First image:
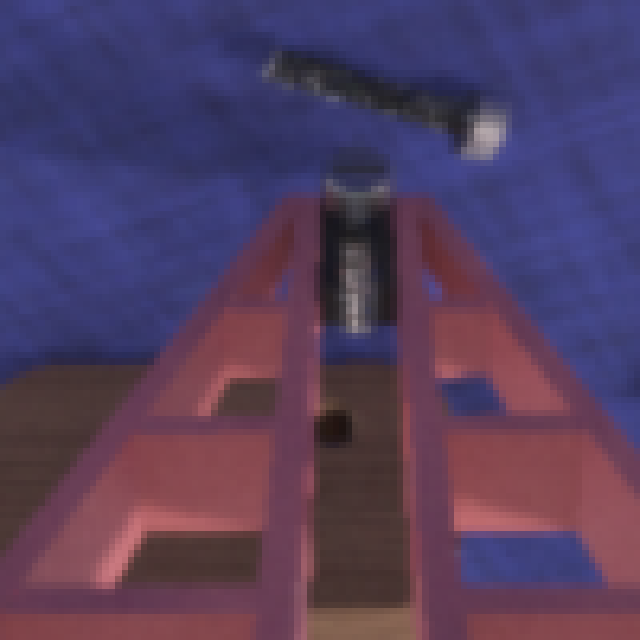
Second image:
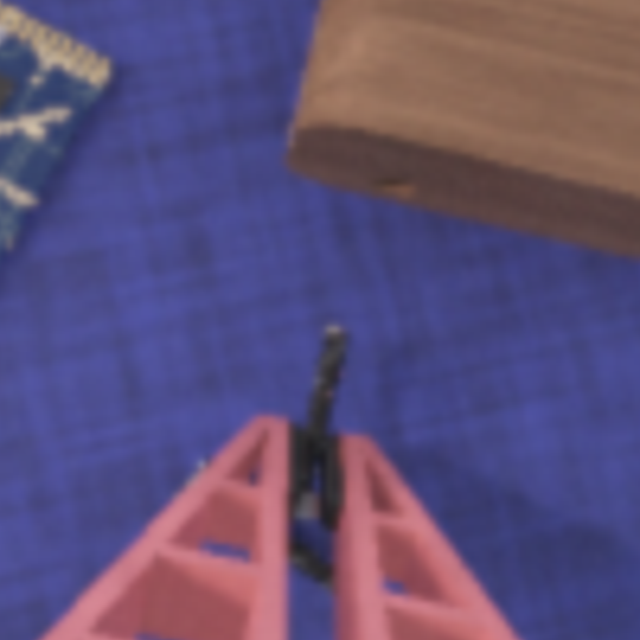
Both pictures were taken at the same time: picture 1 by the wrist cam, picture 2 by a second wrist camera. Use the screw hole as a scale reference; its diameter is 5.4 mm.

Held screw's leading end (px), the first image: [356, 321]
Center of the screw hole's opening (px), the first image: [333, 423]
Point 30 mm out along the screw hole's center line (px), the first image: [328, 276]
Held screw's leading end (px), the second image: [338, 329]
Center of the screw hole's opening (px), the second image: [392, 186]
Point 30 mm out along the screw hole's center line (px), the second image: [347, 395]
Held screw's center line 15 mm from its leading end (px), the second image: [314, 436]
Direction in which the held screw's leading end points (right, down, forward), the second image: [0.22, -0.96, 0.16]
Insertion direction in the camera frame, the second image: [0.21, -0.96, 0.16]
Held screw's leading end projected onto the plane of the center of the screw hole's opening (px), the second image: [370, 181]
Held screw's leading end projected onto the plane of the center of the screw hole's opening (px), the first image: [357, 423]

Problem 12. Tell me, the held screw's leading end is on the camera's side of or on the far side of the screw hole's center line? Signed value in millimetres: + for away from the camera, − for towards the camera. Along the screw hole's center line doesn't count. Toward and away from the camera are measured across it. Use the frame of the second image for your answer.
-0.2

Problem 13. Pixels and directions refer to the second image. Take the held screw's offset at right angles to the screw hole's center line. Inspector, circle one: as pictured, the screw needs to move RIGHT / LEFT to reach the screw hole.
Right

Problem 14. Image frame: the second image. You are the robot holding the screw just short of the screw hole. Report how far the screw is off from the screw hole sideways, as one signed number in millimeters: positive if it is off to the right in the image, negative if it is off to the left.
-3.1 mm

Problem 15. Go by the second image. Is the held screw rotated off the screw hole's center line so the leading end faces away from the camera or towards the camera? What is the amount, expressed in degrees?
0°
